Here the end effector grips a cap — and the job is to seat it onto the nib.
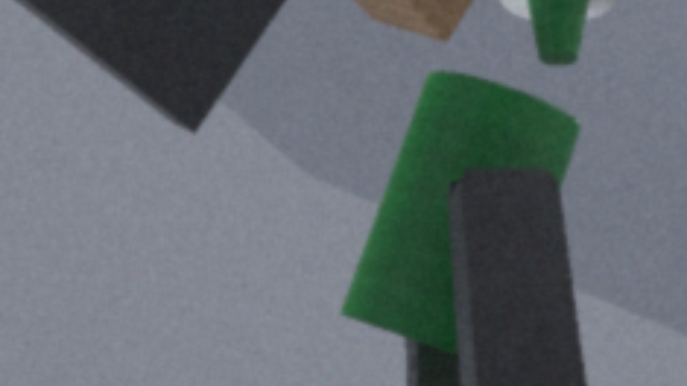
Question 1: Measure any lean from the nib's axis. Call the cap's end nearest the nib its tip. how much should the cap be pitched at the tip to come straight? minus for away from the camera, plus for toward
-10°
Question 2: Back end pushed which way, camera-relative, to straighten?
Toward the camera.
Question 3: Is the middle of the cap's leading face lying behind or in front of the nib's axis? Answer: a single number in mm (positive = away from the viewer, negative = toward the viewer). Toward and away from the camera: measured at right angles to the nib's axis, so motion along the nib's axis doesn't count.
-1.5
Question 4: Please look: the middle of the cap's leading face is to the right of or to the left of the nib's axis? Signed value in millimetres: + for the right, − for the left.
-6.2
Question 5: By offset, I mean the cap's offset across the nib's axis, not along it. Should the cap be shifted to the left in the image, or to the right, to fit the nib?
It should be shifted to the right.
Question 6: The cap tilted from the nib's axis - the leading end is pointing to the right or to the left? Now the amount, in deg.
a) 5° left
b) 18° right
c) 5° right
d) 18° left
b
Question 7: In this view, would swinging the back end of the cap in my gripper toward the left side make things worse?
Yes
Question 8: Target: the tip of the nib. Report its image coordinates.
(558, 58)
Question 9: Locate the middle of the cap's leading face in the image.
(504, 100)
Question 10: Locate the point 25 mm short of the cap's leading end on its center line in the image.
(431, 310)
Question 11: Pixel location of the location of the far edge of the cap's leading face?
(510, 117)
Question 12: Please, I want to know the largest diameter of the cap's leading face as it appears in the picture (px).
162 px
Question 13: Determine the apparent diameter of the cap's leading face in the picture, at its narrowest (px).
29 px
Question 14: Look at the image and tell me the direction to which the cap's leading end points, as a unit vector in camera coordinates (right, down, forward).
[0.32, -0.91, 0.25]
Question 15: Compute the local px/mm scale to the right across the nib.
8.4
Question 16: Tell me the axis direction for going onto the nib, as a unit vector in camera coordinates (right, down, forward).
[0.00, -0.91, 0.42]
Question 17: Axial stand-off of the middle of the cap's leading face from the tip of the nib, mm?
6.0 mm
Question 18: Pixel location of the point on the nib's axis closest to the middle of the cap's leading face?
(558, 105)
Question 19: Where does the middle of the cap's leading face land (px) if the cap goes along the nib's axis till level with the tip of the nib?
(505, 53)
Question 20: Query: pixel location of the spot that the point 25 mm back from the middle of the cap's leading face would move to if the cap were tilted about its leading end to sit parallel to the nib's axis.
(500, 318)
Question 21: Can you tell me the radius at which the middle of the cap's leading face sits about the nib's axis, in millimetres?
6.4 mm
